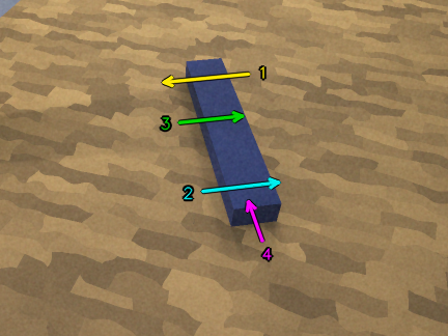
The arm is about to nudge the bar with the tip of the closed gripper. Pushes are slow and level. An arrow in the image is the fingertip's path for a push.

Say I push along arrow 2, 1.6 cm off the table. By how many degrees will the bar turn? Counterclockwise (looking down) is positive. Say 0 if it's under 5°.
24
